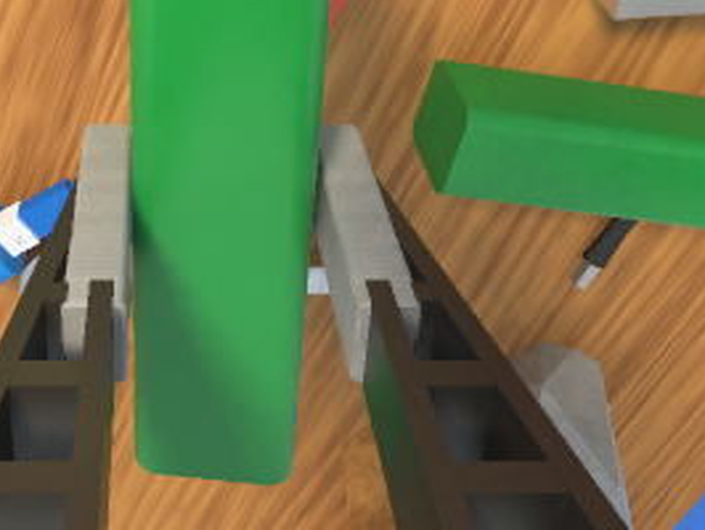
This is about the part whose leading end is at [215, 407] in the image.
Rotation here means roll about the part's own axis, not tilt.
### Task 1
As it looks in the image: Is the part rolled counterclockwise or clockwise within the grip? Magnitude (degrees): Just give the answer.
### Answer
6° clockwise
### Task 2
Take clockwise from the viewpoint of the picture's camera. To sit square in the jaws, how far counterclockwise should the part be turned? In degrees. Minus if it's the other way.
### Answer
6
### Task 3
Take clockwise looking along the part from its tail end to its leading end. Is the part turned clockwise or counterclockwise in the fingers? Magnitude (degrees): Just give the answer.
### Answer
6° clockwise
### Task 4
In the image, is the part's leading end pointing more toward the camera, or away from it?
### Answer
Away
